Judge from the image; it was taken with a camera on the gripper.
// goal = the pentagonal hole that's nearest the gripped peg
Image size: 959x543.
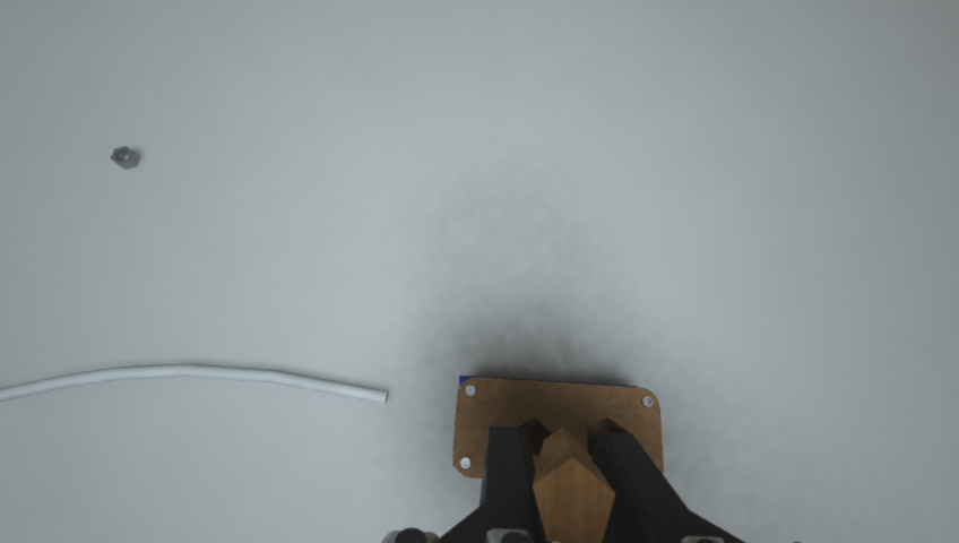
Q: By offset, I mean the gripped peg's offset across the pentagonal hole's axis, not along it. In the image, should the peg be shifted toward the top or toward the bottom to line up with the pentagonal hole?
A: Toward the top

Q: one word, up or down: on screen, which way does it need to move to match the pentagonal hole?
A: up

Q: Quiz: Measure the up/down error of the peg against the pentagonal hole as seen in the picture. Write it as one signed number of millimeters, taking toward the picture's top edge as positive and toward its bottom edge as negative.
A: -1 mm

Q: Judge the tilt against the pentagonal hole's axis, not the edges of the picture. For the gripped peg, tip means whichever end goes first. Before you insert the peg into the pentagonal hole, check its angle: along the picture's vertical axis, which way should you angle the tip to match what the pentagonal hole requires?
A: Up

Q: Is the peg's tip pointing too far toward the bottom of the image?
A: Yes

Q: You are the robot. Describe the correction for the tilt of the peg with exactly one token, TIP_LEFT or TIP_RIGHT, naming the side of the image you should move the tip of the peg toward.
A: TIP_LEFT

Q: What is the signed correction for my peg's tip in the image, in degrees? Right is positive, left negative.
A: -9°

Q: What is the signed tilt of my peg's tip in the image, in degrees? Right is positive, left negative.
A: 9°

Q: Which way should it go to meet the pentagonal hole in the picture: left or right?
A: Left
